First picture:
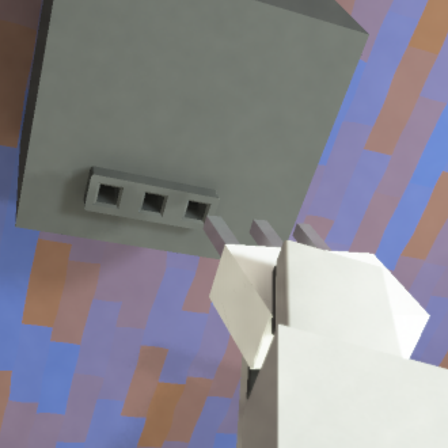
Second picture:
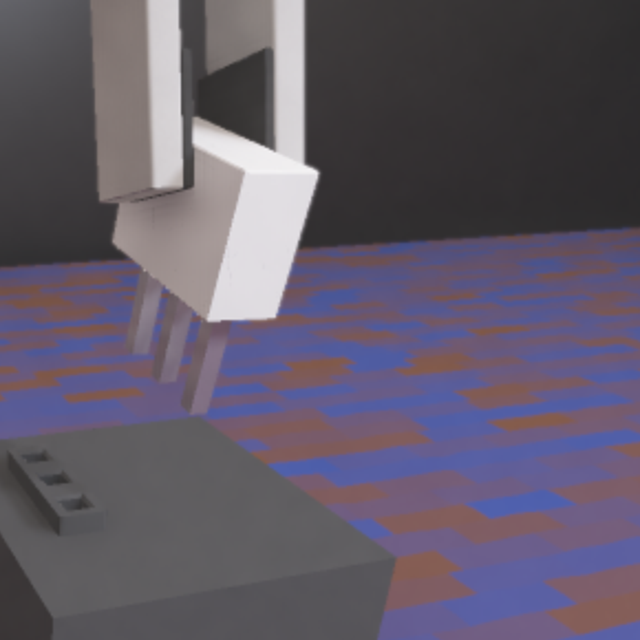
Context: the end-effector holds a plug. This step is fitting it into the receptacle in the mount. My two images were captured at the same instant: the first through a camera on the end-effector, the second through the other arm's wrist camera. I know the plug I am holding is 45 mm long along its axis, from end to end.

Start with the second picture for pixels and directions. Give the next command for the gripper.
Swing the plug's back end 6° left and 7° away from the camera, pivoting on its tip. Move the plug 21.1 mm left and 10.7 mm away from the camera. Then push it straight in.
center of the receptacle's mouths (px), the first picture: (153,204)
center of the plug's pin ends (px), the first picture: (257,226)
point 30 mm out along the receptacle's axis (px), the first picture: (166,266)
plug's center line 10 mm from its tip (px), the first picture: (274,248)
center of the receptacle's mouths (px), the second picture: (54,477)
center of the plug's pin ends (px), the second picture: (163,377)
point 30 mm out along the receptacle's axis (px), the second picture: (59,350)
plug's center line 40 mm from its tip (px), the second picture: (211,172)
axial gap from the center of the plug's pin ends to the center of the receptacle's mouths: 29.0 mm
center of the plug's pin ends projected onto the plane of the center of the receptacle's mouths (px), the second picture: (150,507)
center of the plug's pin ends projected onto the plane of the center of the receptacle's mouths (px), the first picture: (234,170)

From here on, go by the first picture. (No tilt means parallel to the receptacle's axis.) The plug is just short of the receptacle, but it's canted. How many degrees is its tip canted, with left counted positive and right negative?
+9°

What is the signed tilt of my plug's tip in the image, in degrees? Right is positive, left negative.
-9°
